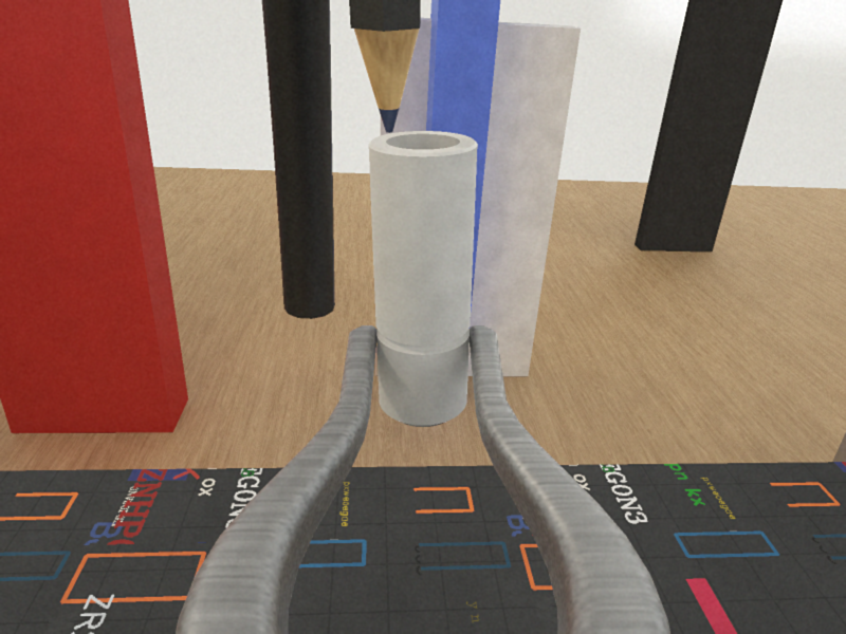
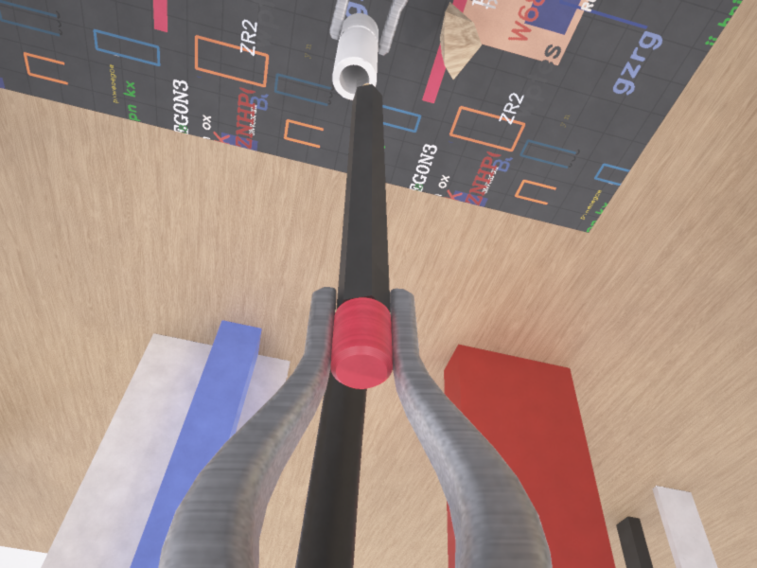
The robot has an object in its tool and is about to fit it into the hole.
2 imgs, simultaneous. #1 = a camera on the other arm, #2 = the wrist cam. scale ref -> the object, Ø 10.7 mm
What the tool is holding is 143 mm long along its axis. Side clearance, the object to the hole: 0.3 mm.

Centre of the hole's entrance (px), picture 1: (422, 141)
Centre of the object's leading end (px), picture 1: (389, 131)
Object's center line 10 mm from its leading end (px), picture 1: (387, 61)
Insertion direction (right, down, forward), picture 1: [0.00, 0.88, 0.47]
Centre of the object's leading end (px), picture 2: (367, 84)
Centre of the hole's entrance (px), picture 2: (354, 79)
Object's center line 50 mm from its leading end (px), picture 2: (366, 140)
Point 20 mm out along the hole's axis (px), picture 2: (351, 104)
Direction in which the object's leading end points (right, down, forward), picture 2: [-0.01, -0.63, 0.78]
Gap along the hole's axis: 1.5 mm
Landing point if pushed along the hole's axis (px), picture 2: (367, 82)
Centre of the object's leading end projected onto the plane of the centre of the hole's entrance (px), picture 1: (389, 142)
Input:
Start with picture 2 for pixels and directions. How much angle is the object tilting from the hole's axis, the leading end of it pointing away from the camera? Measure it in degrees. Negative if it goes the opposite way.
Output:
+5.2
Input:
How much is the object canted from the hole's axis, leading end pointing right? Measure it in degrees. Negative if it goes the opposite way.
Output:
-0.8
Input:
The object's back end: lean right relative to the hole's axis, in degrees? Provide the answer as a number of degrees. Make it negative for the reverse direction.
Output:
+0.8
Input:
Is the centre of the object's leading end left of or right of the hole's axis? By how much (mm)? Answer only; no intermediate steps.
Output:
Right, 5.1 mm
